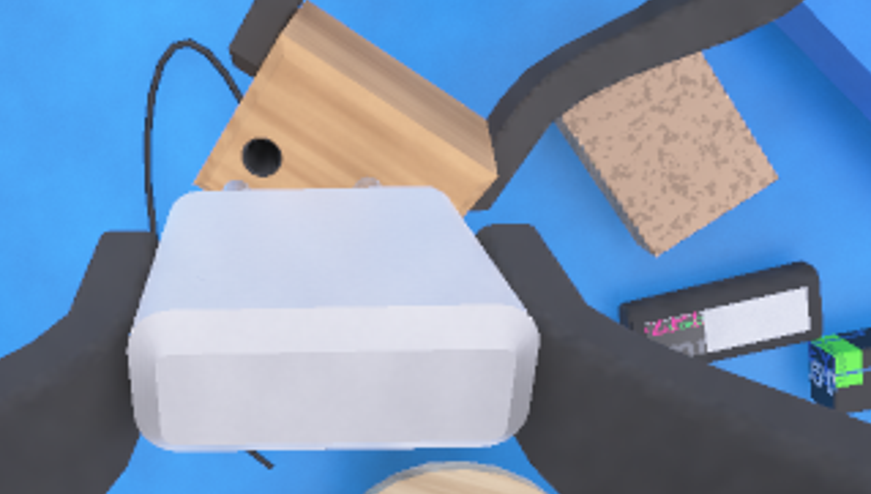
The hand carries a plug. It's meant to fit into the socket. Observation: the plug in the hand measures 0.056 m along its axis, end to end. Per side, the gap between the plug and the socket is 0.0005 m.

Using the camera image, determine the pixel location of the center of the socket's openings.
(315, 191)
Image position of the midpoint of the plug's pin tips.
(301, 191)
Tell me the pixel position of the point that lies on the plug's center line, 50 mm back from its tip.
(328, 364)
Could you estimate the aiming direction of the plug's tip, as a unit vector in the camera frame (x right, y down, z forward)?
[0.01, -0.43, 0.90]
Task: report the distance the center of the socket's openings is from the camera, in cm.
11.7 cm
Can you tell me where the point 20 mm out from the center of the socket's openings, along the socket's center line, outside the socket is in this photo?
(296, 252)
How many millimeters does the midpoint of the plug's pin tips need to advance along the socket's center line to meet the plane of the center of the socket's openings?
2.3 mm
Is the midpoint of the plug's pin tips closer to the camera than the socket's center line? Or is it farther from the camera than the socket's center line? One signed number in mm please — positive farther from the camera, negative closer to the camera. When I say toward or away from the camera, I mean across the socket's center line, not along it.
-0.4
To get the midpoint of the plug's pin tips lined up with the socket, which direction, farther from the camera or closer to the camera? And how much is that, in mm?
farther, 0.4 mm
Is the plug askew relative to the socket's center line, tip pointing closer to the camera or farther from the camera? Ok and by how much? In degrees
farther, 8°
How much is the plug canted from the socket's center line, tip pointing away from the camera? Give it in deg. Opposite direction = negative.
+8
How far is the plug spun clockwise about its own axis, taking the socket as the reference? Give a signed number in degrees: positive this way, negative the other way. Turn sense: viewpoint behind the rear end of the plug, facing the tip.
-32
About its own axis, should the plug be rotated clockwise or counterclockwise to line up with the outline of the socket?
clockwise
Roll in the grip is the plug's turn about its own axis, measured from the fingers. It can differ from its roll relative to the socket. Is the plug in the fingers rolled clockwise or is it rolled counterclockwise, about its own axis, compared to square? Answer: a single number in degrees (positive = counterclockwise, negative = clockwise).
0
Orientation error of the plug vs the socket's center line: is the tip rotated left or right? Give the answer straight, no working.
left
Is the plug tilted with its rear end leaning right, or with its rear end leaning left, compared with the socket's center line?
right
